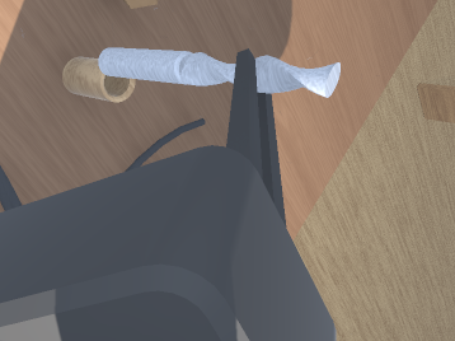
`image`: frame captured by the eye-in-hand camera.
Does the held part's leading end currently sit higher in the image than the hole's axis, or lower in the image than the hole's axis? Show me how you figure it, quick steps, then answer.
Leading end at [109, 61], hole at [118, 81]
Gap along the axis ≈ 8.8 mm
Pushed straight in, it lands at [98, 60]
Its miss has a component of 18.5 px up in the image
Scale that way ≈ 2.12 px/mm
Offset = 18.5 / 2.12 = 8.7 mm
=> higher
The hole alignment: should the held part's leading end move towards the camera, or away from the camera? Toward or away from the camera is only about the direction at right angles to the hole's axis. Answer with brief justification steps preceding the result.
Leading end at [109, 61], hole at [118, 81]
Gap along the axis ≈ 8.8 mm
Pushed straight in, it lands at [98, 60]
Its miss has a component of 23.3 px towards the camera
Scale that way ≈ 1.83 px/mm
Offset = 23.3 / 1.83 = 12.7 mm
=> away
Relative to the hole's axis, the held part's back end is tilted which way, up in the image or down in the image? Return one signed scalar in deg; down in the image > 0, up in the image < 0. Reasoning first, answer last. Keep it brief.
Leading end at [109, 61]
50 mm back along its center line: [185, 67]
If it were straight, that would be at [183, 70]
The difference has a component of 3.0 px up in the image
At about 2.58 px/mm, that's 3.0 / 2.58 = 1.2 mm
Its back end leans asin(1.2 / 50) = 1° that way, so its leading end points down in the image
=> -1
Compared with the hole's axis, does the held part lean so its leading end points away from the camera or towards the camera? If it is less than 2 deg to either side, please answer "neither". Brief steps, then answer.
If it were straight, the held part would be seen about 34° from end-on
It's seen about 35° from end-on
Its back end leans 35 - 34 = 1° away from the camera, so its leading end points towards the camera
=> neither
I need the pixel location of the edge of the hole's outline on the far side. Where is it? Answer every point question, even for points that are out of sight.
[130, 83]
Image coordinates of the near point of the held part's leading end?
[99, 60]
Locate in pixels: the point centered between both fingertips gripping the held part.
[254, 65]
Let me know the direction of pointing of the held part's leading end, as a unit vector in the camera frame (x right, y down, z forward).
[-0.77, -0.06, 0.63]
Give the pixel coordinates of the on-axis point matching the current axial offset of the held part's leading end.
[129, 83]
